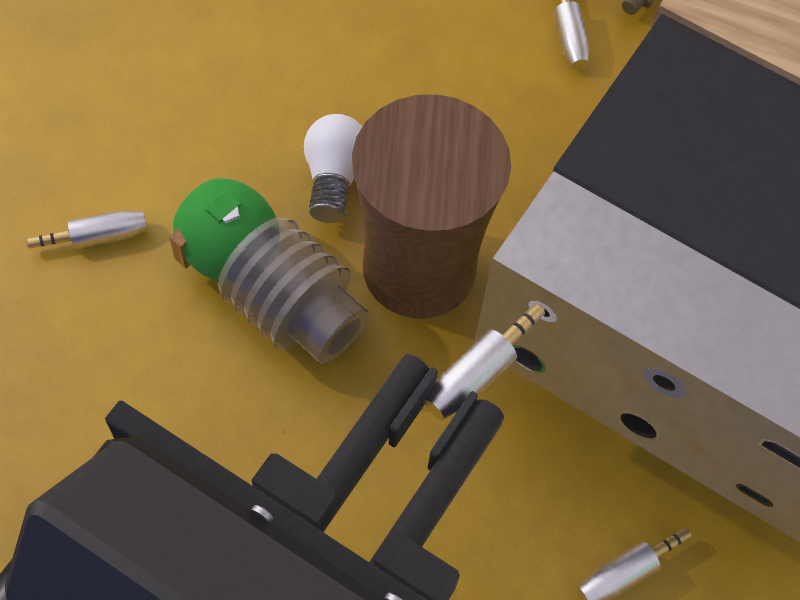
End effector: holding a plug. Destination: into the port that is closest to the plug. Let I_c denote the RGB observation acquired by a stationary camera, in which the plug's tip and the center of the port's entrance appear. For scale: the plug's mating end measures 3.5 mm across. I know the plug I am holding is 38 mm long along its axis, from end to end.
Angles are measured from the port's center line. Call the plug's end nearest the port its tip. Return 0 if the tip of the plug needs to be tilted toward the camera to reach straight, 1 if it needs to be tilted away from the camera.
1
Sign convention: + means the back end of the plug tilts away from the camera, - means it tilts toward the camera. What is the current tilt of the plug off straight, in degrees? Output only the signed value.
+2
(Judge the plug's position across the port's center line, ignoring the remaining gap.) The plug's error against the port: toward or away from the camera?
Toward
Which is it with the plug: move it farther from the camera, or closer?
Move it farther from the camera, 7 mm.
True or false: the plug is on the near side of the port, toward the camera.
True
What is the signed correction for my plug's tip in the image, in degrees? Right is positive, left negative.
-11°
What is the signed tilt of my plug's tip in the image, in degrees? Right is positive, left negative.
11°
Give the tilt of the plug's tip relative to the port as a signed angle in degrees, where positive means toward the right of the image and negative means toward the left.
+11°
